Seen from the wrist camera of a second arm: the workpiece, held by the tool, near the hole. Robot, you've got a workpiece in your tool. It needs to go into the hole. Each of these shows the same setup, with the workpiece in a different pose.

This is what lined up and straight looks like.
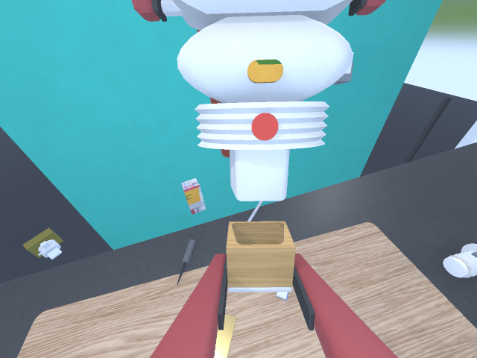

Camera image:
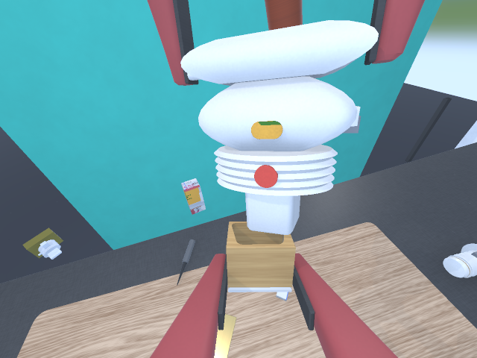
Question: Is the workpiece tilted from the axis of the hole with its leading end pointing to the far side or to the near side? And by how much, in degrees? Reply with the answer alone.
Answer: 2.8 degrees to the far side

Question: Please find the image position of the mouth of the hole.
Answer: (258, 232)

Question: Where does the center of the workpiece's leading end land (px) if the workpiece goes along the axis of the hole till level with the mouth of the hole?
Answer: (270, 228)

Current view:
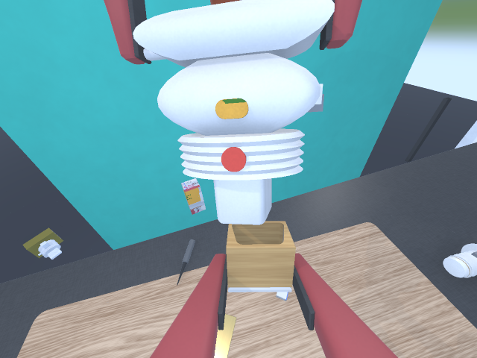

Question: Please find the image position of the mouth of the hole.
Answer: (258, 232)

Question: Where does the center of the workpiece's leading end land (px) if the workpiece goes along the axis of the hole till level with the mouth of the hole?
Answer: (243, 232)

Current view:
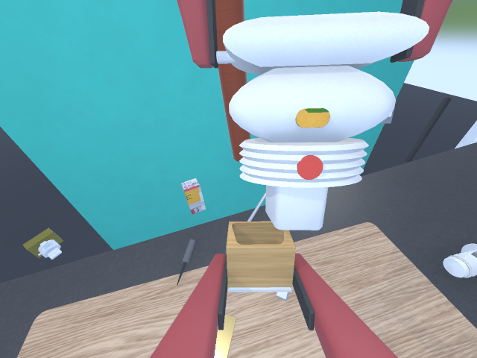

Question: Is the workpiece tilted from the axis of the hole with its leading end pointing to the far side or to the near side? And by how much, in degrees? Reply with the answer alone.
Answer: 0.0 degrees

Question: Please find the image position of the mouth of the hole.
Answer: (258, 232)

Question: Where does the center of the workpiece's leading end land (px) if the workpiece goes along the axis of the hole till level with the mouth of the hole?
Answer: (293, 231)

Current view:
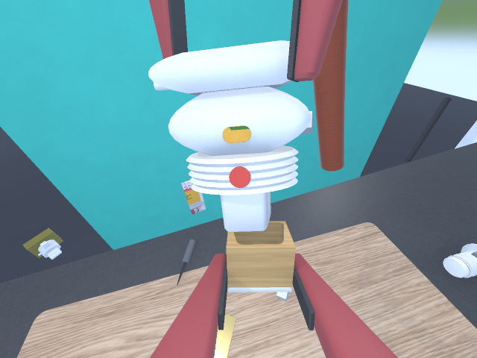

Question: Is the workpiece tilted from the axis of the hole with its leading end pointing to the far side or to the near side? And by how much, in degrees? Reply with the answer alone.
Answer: 0.5 degrees to the far side

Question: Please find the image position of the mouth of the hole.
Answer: (258, 232)

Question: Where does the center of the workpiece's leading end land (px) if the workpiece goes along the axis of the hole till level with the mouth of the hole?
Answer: (246, 223)

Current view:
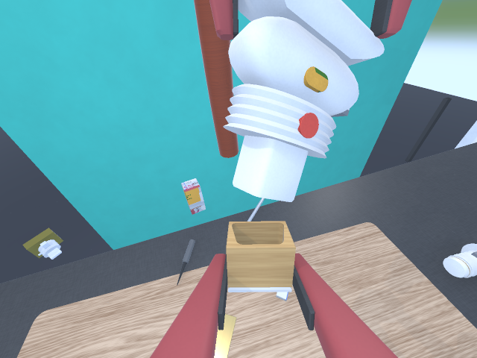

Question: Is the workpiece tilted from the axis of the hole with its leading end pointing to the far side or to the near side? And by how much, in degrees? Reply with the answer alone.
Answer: 14.6 degrees to the near side

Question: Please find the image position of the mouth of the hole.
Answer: (258, 232)

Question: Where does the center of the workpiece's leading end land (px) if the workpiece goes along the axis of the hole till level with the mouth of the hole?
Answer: (263, 235)

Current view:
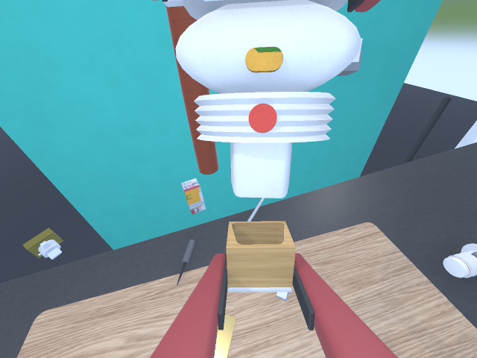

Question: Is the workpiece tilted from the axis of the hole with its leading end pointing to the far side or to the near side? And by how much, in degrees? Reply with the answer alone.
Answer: 0.5 degrees to the near side

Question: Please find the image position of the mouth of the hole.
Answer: (258, 232)

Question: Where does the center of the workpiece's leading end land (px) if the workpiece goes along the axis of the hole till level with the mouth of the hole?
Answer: (258, 235)

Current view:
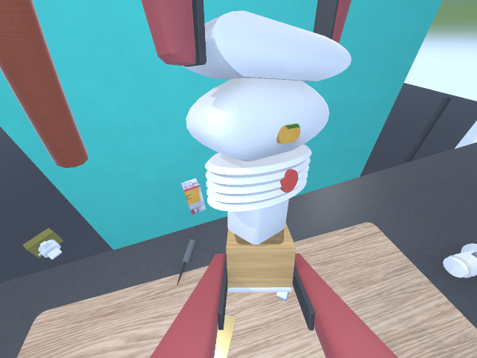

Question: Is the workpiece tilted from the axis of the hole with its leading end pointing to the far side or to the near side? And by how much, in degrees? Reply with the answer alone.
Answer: 5.1 degrees to the far side

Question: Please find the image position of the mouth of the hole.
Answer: (258, 232)

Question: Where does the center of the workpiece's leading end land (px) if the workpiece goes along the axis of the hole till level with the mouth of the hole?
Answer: (258, 232)
